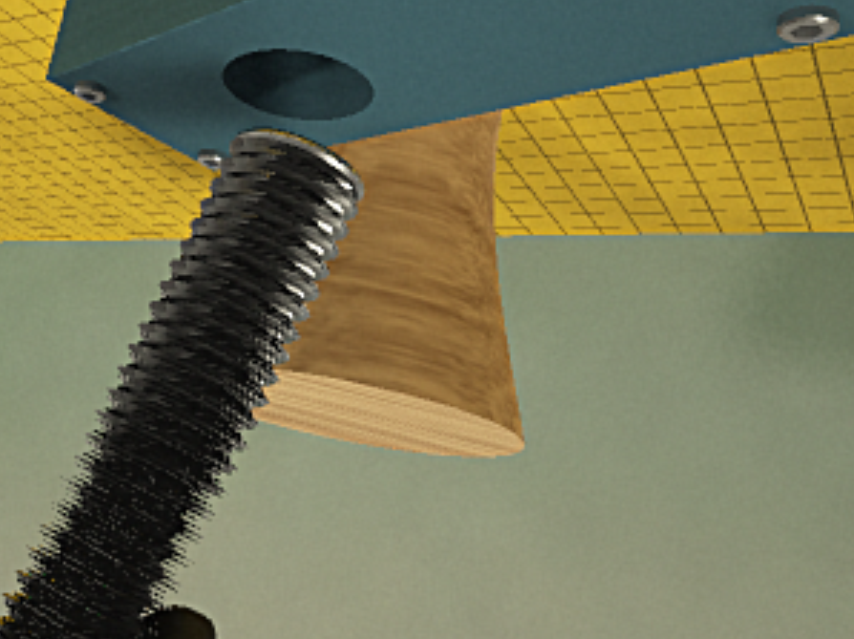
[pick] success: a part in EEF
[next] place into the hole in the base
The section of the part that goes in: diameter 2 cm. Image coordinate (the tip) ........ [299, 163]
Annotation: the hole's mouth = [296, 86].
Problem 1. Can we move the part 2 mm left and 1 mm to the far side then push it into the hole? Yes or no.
No. Tilt the part's back end 14° right, pivoting on its tip. Then make that move, and push it straight in.
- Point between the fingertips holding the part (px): [36, 595]
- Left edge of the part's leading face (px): [239, 139]
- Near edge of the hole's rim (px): [302, 50]
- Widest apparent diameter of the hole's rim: 153 px
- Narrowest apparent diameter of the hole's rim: 68 px
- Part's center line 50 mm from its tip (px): [140, 492]
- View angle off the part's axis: 68°
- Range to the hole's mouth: 15.3 cm
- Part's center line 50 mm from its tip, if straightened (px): [232, 527]
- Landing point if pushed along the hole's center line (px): [314, 85]
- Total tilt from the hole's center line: 14°
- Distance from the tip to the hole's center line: 3 mm
